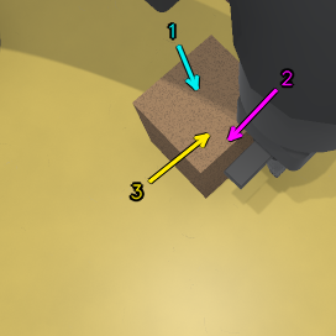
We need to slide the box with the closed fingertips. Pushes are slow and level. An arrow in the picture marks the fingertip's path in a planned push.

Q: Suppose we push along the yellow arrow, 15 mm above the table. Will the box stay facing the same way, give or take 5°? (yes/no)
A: yes
